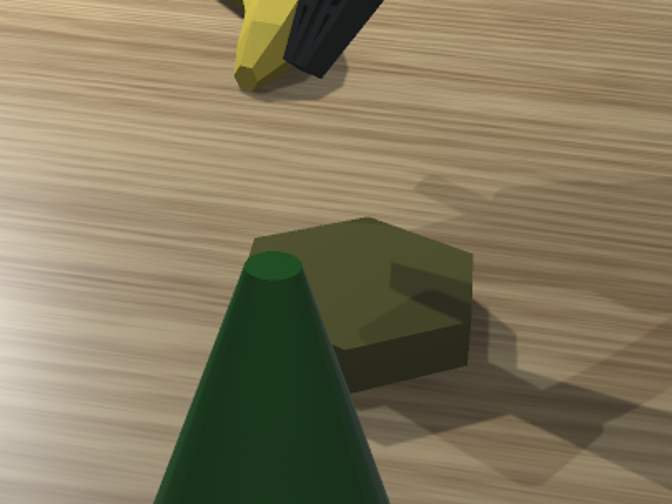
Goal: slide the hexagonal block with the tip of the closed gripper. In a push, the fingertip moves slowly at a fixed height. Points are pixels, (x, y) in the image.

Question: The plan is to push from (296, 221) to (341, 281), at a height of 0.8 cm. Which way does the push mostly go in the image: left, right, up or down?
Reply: down

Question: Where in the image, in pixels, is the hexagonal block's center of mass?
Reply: (357, 299)

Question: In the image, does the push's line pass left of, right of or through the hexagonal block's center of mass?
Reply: Through it

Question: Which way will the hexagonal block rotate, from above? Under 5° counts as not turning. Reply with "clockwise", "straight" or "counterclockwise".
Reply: straight
